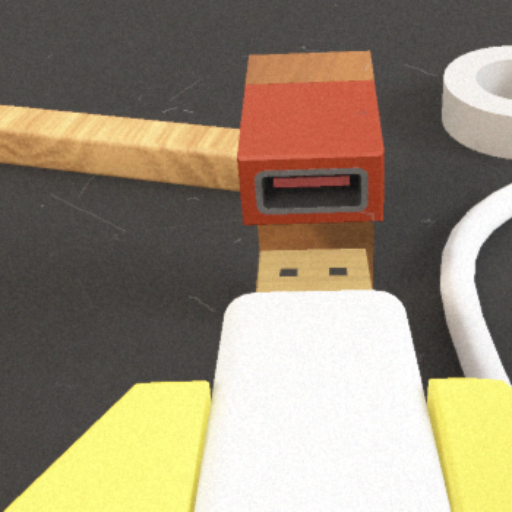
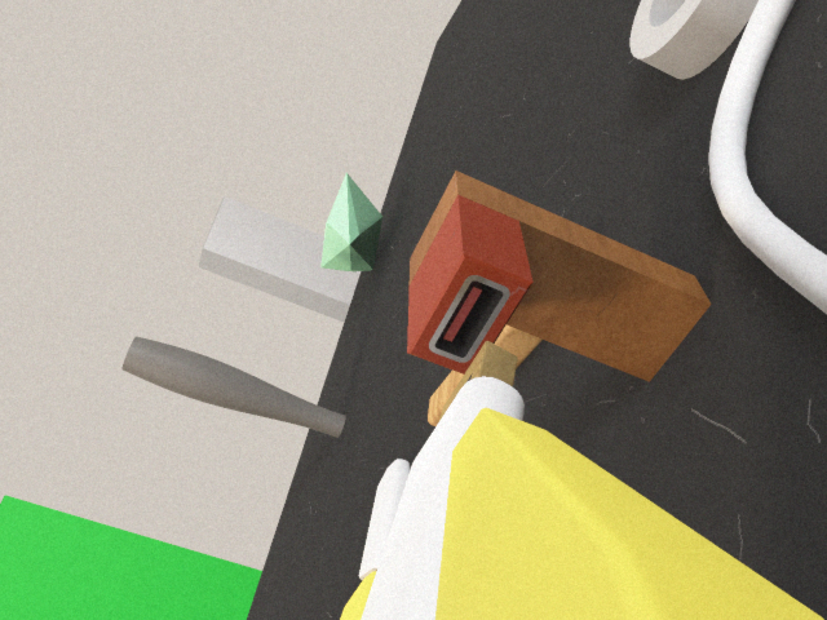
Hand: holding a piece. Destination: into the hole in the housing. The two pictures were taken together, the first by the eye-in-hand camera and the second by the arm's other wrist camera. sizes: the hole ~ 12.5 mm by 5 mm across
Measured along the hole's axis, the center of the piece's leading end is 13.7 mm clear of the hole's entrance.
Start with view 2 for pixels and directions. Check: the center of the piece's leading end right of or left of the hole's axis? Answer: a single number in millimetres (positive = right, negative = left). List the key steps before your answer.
Tip at (479, 382), hole at (468, 320)
Gap along the axis ≈ 13.7 mm
Pushed straight in, it lands at (473, 322)
Its miss has a component of 5.3 px right
Scale that way ≈ 7.1 px/mm
Offset = 5.3 / 7.1 = 0.7 mm
So: 0.7

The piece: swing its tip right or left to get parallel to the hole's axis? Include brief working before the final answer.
Tip at (479, 382)
30 mm back along its center line: (438, 551)
If it were straight, that would be at (498, 580)
The difference has a component of 56.9 px left
At about 10.75 px/mm, that's 56.9 / 10.75 = 5.3 mm
Its rear end leans asin(5.3 / 30) = 10° that way, so its tip points right
So: left

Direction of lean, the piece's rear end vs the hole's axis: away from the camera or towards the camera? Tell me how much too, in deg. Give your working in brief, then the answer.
Tip at (479, 382)
30 mm back along its center line: (438, 551)
If it were straight, that would be at (498, 580)
The difference has a component of 26.8 px towards the camera
At about 7.08 px/mm, that's 26.8 / 7.08 = 3.8 mm
Its rear end leans asin(3.8 / 30) = 7° that way, so its tip points away from the camera
So: 7 degrees towards

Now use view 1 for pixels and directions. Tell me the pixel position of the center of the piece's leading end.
(312, 266)

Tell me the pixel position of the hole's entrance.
(311, 191)

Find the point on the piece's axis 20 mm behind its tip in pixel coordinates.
(316, 365)

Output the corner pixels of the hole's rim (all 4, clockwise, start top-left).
(261, 176), (361, 173), (361, 205), (263, 209)

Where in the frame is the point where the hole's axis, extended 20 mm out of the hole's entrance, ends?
(313, 297)

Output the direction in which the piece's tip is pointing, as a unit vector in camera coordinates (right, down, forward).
[0.00, -0.35, 0.94]

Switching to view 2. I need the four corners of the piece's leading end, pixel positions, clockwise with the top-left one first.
(486, 338), (518, 356), (472, 423), (442, 407)

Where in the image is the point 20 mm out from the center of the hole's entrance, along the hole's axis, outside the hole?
(476, 412)

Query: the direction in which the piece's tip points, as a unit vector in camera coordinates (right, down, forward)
[0.20, -0.45, 0.87]

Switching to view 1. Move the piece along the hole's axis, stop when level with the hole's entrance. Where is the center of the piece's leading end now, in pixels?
(312, 197)

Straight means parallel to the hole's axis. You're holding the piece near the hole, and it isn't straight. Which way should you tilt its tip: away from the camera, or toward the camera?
toward
